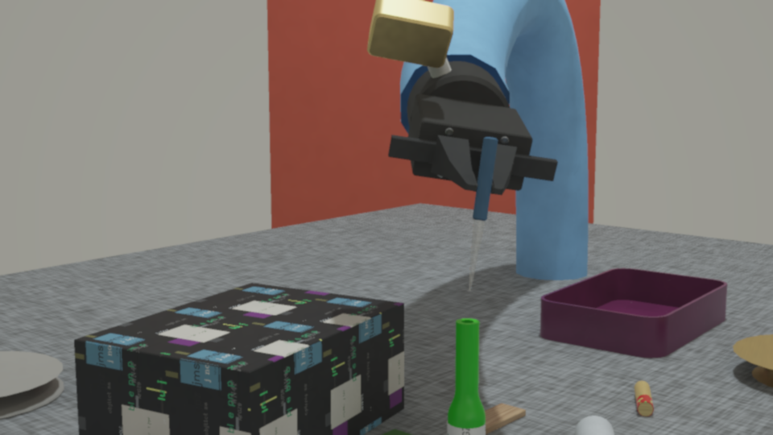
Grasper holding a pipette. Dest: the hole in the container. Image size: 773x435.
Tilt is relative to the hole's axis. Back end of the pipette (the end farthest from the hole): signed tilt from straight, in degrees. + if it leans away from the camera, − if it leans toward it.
10°

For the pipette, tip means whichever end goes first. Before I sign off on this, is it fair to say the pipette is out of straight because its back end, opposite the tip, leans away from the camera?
Yes

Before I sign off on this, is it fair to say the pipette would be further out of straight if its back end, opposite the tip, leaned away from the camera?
Yes

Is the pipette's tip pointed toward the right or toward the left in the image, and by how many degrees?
Toward the left, 7°

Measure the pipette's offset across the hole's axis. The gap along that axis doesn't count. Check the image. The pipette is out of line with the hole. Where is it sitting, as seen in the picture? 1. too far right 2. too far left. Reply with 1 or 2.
1
